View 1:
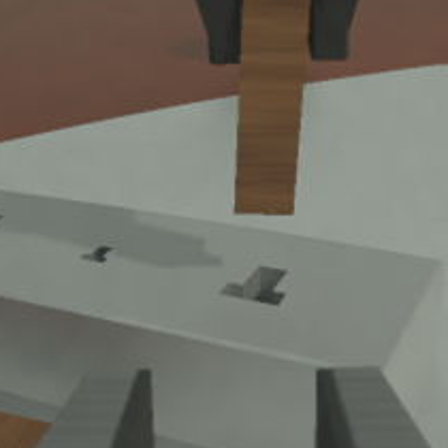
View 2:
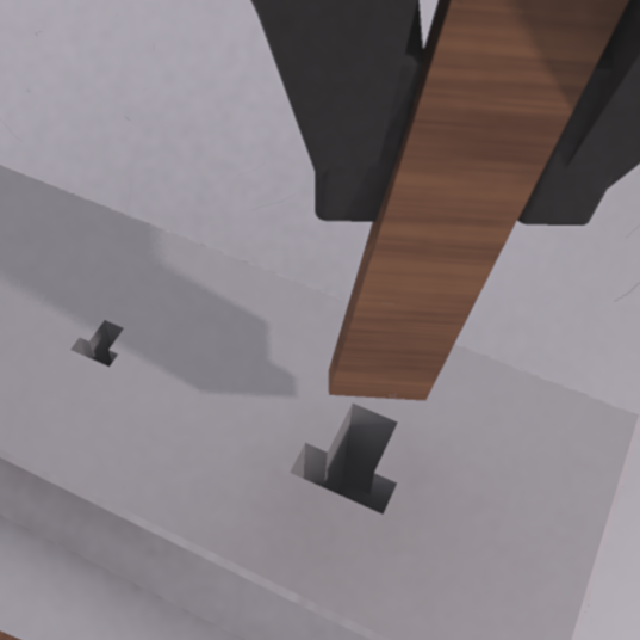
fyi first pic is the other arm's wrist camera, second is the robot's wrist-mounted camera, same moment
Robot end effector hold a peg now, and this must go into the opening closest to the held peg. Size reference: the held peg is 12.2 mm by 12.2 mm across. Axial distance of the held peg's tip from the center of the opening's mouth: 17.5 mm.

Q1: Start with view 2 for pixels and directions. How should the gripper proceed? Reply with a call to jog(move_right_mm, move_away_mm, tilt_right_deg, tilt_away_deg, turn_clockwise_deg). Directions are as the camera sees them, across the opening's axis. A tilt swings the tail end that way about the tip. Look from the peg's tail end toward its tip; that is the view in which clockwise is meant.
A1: jog(-0.5, -5.1, -6, 2, 25)
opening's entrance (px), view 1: (260, 283)
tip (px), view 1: (263, 200)
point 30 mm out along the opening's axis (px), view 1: (253, 155)
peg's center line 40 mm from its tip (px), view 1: (273, 18)
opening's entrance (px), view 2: (356, 451)
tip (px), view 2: (375, 355)
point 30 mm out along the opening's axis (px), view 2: (374, 332)
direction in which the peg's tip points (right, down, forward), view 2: [-0.09, 0.54, 0.84]
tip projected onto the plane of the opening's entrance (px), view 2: (364, 420)
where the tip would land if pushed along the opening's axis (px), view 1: (266, 271)
